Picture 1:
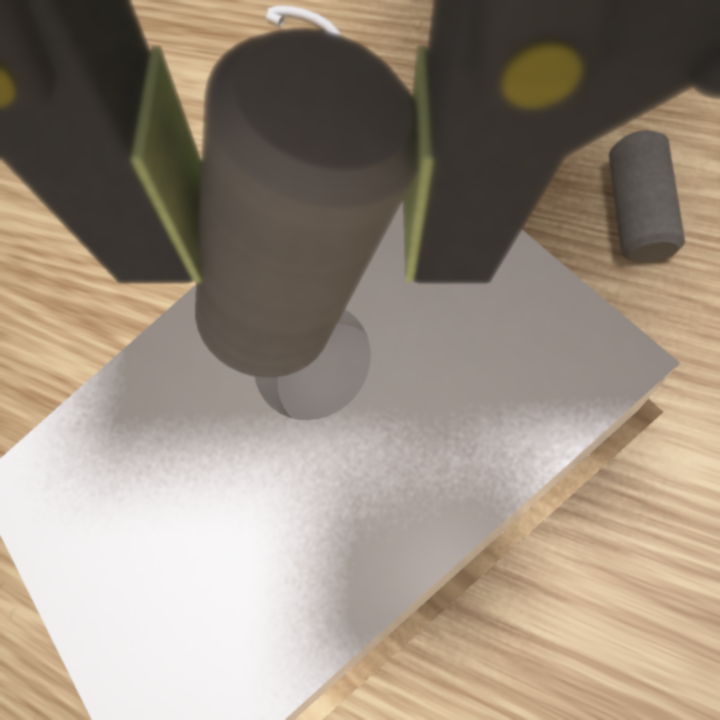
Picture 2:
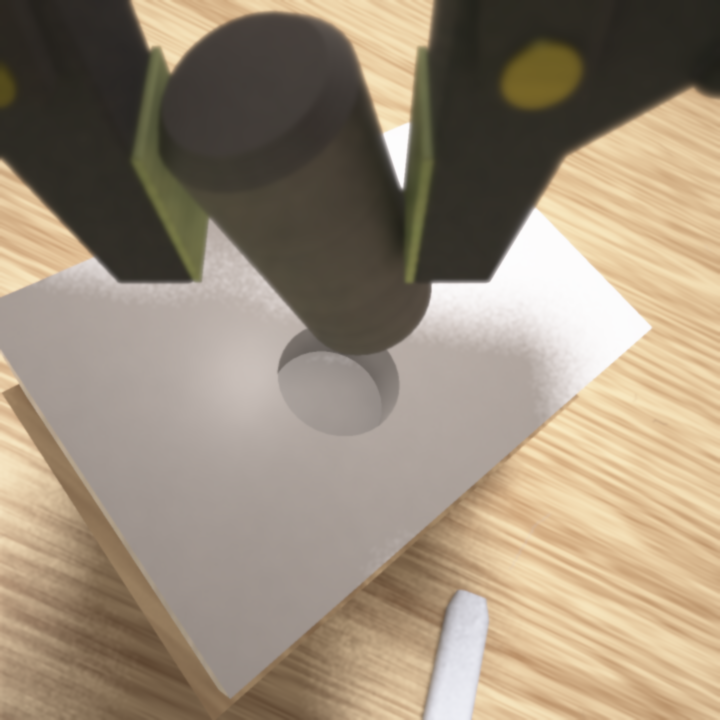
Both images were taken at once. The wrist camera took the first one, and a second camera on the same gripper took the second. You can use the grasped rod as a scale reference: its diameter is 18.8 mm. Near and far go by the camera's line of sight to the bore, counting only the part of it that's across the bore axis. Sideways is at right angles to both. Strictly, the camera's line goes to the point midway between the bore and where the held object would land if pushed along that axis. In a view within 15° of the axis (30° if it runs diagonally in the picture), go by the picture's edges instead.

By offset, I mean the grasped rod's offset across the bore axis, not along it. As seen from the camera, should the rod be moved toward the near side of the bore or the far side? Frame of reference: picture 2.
near
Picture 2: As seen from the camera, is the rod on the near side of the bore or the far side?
far
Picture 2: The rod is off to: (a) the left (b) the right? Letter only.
a
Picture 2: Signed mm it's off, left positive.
1.5 mm
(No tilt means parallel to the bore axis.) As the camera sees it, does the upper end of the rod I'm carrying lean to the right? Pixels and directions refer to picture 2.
No
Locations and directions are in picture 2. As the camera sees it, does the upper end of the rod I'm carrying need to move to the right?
Yes
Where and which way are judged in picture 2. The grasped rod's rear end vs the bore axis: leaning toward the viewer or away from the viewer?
Toward
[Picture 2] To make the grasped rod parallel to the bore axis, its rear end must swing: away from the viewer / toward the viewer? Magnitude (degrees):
Away, 19 degrees
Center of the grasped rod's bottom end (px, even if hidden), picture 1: (263, 320)
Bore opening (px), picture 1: (310, 359)
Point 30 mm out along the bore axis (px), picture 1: (237, 295)
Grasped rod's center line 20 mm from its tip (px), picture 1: (285, 241)
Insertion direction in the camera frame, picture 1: [0.25, 0.28, 0.93]
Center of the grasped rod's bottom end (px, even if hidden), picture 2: (368, 298)
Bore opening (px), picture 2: (340, 377)
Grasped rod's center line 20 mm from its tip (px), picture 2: (324, 222)
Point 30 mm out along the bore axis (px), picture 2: (388, 283)
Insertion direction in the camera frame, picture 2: [-0.25, 0.44, 0.86]
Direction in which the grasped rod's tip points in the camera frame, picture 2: [0.26, 0.34, 0.90]
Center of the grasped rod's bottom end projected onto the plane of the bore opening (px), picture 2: (334, 369)
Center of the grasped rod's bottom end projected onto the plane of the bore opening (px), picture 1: (316, 366)
